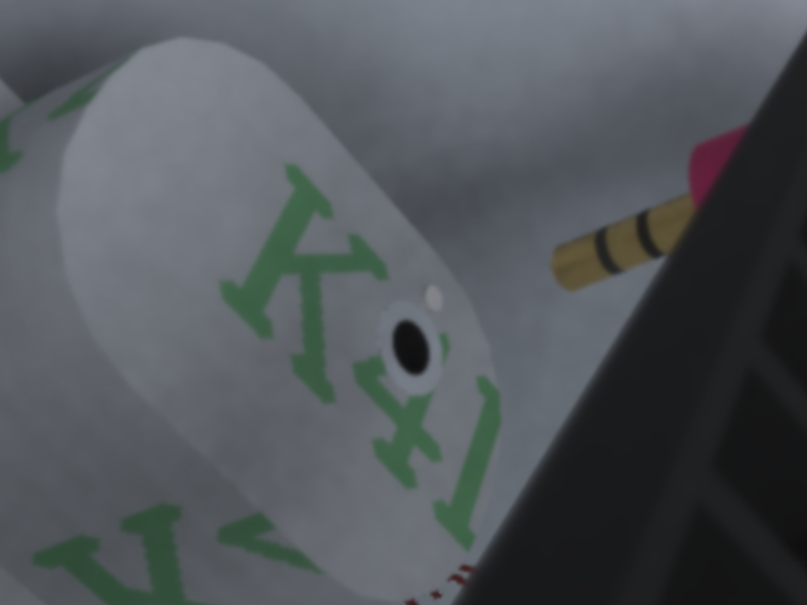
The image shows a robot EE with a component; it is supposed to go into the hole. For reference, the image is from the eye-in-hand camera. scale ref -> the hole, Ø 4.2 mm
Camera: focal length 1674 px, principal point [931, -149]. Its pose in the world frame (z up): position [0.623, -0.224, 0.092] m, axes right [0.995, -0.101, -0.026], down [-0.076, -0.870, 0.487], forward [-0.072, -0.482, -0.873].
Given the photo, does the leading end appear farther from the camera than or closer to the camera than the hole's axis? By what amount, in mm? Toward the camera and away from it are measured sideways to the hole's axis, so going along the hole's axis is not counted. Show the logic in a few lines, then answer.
Leading end at [560, 270], hole at [410, 347]
Gap along the axis ≈ 12.6 mm
Pushed straight in, it lands at [421, 327]
Its miss has a component of 16.6 px farther from the camera
Scale that way ≈ 8.47 px/mm
Offset = 16.6 / 8.47 = 2.0 mm
So: 2.0 mm farther

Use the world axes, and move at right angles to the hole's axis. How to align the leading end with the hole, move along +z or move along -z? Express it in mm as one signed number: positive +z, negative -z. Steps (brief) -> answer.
Move down in the image ≈ 1.1 mm, along [0.31, -0.76, 0.57]
Move farther from the camera ≈ -2.0 mm, along [0.21, -0.53, -0.82]
z: 1.1 × 0.57 + -2.0 × -0.82 = 2.3 mm
So: 2.3

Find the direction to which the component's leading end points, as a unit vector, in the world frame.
[-0.93, -0.37, 0.00]

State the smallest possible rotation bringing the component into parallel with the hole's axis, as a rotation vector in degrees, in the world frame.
[0, 0, 0]

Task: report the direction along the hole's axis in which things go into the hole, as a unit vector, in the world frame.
[-0.93, -0.37, 0.00]

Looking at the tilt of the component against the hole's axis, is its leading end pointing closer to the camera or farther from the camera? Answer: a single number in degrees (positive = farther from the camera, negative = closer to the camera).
0

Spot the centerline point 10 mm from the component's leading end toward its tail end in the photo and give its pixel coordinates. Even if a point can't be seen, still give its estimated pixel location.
[676, 224]

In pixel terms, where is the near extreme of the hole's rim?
[393, 354]

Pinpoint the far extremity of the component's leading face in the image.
[568, 267]

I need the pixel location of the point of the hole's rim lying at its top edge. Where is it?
[401, 320]

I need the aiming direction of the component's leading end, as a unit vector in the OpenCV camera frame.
[-0.88, 0.40, 0.25]

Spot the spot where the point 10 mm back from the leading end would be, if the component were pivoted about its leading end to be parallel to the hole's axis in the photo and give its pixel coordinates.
[676, 224]
